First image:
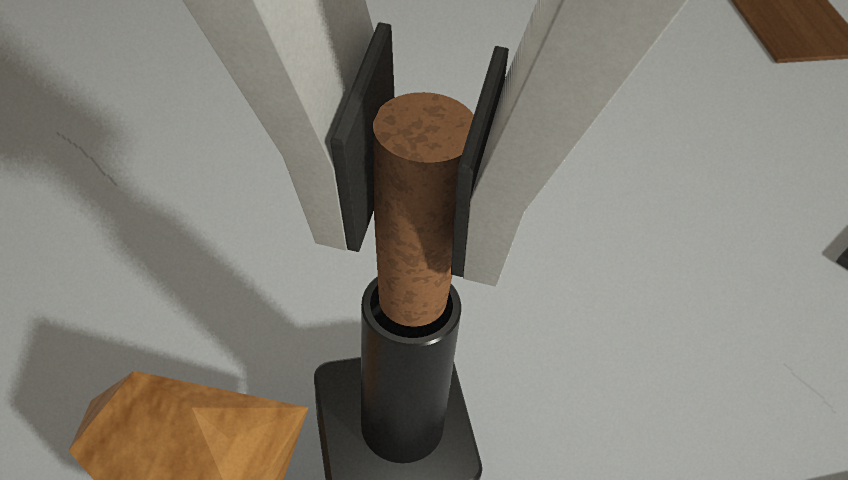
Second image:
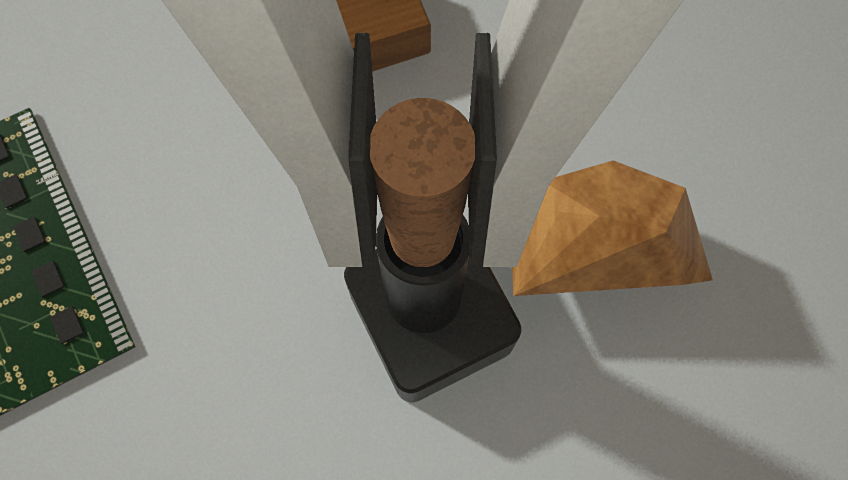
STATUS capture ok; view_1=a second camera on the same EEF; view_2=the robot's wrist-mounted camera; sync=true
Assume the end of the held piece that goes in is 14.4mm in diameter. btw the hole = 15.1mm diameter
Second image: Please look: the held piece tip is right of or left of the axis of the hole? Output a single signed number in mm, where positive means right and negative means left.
0
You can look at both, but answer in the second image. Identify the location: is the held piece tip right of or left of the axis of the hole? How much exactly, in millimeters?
0 mm
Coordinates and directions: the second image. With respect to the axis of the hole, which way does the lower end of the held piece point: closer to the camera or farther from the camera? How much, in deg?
0.0 degrees
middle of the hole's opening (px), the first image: (411, 303)
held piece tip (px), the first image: (412, 298)
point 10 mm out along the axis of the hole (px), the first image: (414, 268)
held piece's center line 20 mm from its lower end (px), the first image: (418, 223)
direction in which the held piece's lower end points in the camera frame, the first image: [-0.05, 0.66, 0.75]
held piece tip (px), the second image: (422, 236)
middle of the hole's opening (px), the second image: (423, 238)
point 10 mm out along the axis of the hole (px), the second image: (423, 221)
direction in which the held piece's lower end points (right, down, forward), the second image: [0.00, 0.31, 0.95]
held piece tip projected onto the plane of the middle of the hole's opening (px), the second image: (422, 238)
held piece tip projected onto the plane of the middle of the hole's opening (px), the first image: (412, 303)
